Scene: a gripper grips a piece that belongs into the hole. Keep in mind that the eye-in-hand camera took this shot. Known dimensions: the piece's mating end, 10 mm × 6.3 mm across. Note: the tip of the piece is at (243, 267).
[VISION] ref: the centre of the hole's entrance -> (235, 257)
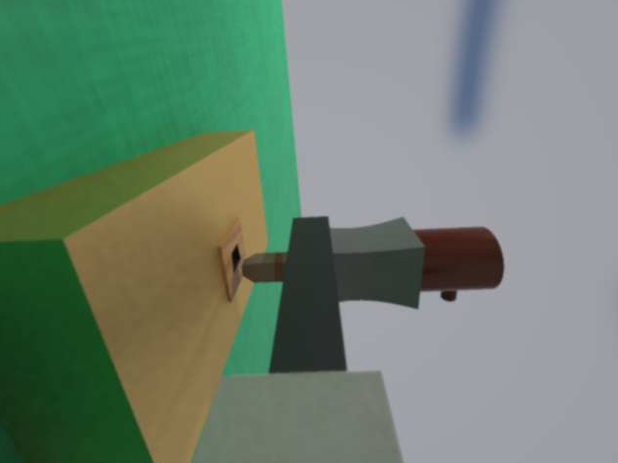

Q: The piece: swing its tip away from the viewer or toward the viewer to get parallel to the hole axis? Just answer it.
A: away
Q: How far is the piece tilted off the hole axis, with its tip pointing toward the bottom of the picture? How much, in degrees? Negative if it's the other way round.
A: 0.3
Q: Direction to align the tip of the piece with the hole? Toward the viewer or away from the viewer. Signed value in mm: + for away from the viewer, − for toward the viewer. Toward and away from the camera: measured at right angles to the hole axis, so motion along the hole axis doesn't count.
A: -2
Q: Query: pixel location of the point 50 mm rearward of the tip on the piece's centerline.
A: (394, 260)
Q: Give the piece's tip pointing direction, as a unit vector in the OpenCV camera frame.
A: [-1.00, 0.04, 0.02]
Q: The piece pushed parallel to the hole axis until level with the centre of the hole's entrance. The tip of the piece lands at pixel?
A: (237, 267)
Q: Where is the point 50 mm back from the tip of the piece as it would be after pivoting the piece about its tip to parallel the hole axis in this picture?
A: (395, 261)
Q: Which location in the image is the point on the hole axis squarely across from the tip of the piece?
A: (241, 256)
